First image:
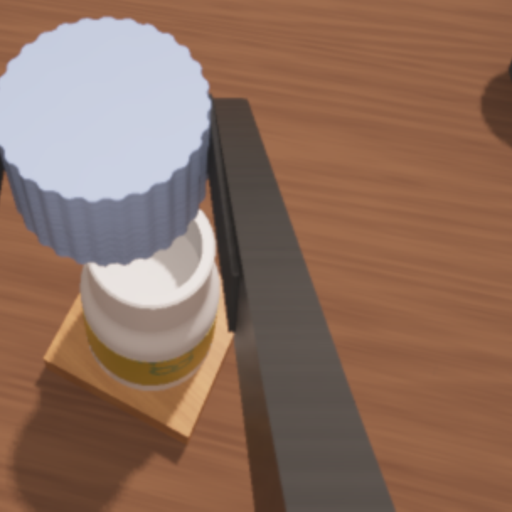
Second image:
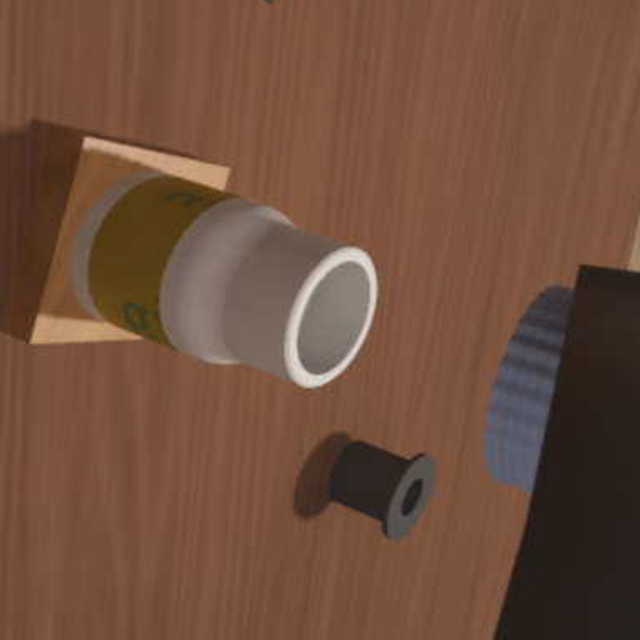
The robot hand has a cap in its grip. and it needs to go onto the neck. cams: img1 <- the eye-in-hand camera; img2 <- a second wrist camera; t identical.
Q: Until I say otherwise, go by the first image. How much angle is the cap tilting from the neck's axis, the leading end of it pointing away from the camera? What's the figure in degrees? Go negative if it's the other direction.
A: -1
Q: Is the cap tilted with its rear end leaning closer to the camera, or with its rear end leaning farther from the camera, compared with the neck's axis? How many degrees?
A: farther, 1 deg
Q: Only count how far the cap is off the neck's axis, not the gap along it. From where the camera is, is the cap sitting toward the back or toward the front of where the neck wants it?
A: front
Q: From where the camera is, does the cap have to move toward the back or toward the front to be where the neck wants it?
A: back
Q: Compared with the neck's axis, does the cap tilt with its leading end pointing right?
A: yes
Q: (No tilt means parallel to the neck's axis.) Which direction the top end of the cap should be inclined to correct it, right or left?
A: It should be inclined to the right.
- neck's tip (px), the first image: [149, 243]
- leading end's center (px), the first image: [109, 174]
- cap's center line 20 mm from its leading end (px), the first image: [100, 103]
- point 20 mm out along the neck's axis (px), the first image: [149, 196]
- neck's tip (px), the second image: [335, 318]
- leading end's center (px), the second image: [530, 382]
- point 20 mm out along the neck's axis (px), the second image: [435, 354]
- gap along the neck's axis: 40 mm
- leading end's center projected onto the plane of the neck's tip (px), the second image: [310, 303]
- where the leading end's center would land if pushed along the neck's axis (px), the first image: [116, 276]
